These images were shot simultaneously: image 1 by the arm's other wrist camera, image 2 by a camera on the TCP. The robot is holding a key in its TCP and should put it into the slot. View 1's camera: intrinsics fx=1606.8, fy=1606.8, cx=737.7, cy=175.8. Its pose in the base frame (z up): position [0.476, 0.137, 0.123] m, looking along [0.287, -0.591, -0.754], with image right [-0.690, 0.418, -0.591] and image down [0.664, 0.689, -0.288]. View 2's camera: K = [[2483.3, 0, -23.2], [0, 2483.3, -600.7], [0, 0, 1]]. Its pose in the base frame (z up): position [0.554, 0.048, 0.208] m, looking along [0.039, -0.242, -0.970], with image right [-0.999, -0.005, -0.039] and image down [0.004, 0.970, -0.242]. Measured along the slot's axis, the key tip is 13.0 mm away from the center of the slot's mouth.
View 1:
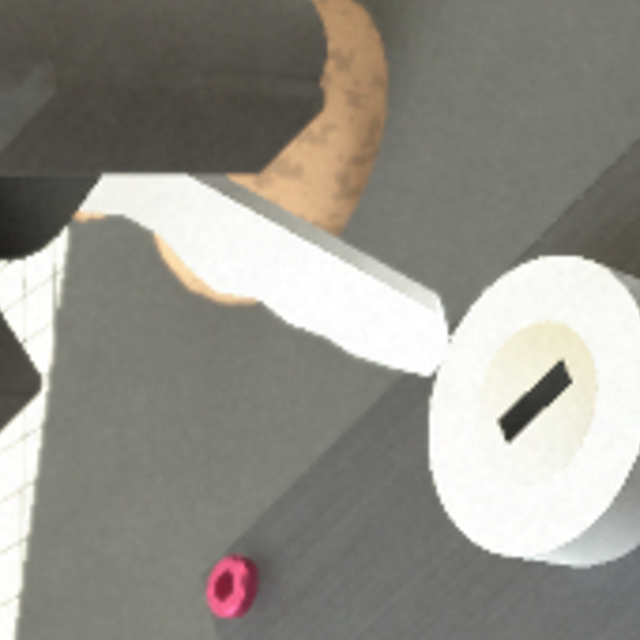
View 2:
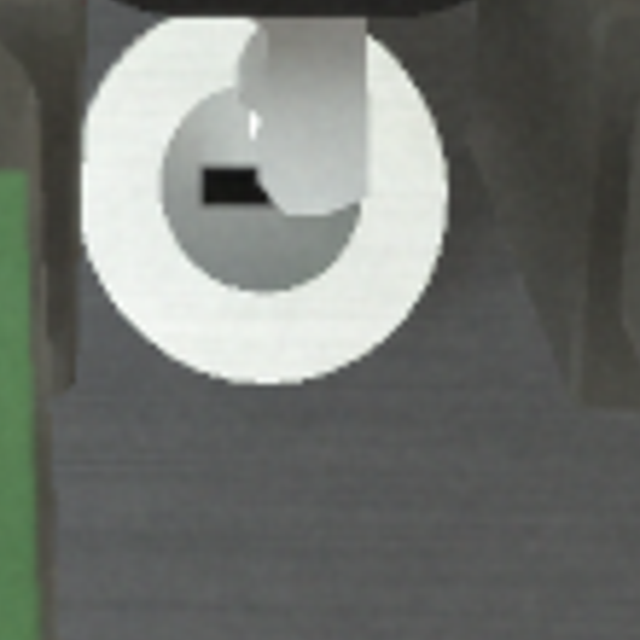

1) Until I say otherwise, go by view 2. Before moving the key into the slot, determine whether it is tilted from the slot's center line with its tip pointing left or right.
right

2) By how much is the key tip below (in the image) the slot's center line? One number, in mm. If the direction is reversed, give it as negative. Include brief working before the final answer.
Tip at (303, 197), slot at (261, 186)
Gap along the axis ≈ 13.0 mm
Pushed straight in, it lands at (287, 184)
Its miss has a component of 2.3 px up in the image
Scale that way ≈ 14.64 px/mm
Offset = 2.3 / 14.64 = 0.2 mm
Final answer: -0.2

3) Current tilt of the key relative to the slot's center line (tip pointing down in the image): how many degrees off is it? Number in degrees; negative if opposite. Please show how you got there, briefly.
Tip at (303, 197)
20 mm back along its center line: (296, 63)
If it were straight, that would be at (334, 220)
The difference has a component of 155.2 px up in the image
At about 17.53 px/mm, that's 155.2 / 17.53 = 8.9 mm
Its back end leans asin(8.9 / 20) = 26° that way, so its tip points down in the image
Final answer: +26

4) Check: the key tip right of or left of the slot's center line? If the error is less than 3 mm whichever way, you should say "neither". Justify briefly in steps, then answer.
Tip at (303, 197), slot at (261, 186)
Gap along the axis ≈ 13.0 mm
Pushed straight in, it lands at (287, 184)
Its miss has a component of 26.7 px right
Scale that way ≈ 14.04 px/mm
Offset = 26.7 / 14.04 = 1.9 mm
Final answer: neither

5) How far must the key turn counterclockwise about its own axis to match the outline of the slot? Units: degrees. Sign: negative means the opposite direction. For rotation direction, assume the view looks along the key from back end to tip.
+1
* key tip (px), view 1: (439, 356)
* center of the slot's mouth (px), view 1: (534, 401)
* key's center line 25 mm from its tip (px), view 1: (157, 203)
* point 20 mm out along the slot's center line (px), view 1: (358, 355)
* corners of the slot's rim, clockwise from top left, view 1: (497, 420), (562, 358), (573, 382), (507, 445)
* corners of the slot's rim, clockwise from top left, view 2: (199, 165), (322, 166), (323, 207), (200, 206)
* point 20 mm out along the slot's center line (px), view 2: (283, 207)
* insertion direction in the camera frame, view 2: [0.04, 0.24, 0.97]
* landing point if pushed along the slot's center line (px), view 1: (548, 386)
